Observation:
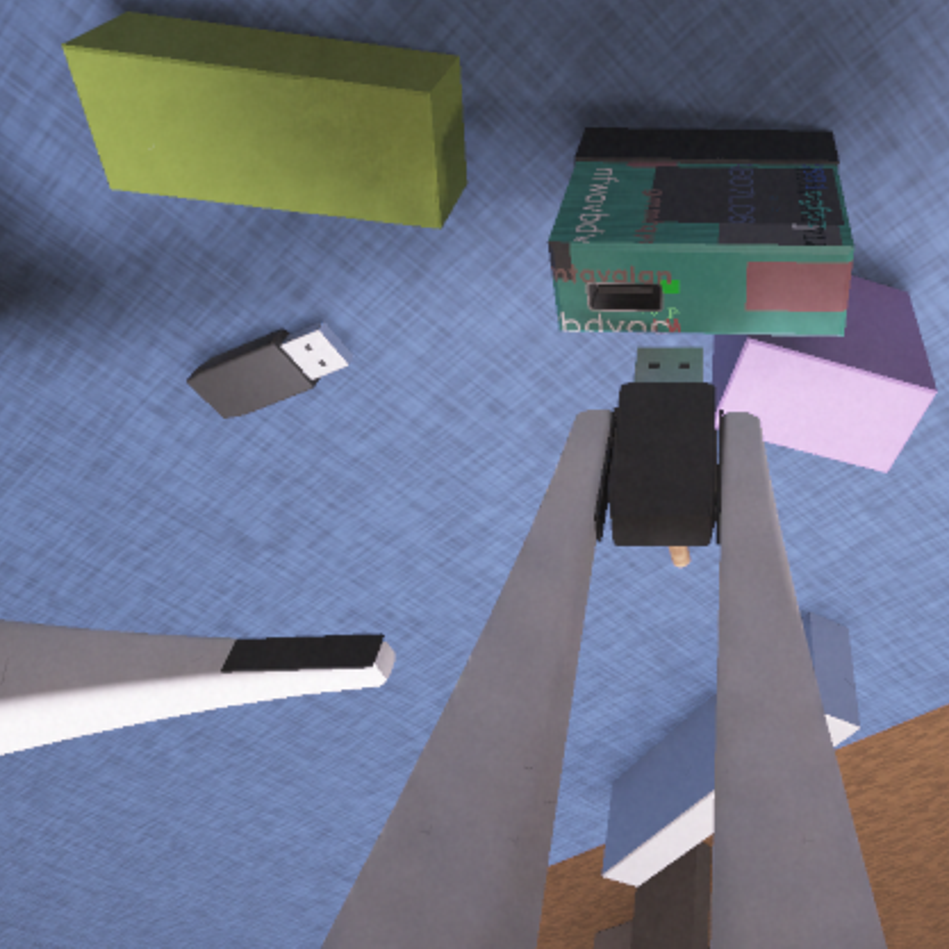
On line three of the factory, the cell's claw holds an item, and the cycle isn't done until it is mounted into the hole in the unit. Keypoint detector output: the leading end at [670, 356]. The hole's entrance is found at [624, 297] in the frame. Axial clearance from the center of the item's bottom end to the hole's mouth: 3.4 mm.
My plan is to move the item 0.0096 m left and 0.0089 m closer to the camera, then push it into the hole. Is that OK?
Yes. It's already straight, so go ahead.
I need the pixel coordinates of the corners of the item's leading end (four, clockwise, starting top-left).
[636, 346], [703, 346], [703, 366], [638, 366]
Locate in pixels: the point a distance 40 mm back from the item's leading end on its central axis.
[662, 520]
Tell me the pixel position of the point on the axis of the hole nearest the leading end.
[622, 307]
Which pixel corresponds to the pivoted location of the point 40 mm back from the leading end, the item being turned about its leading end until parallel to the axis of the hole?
[653, 518]
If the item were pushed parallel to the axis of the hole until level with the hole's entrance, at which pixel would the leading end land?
[671, 345]
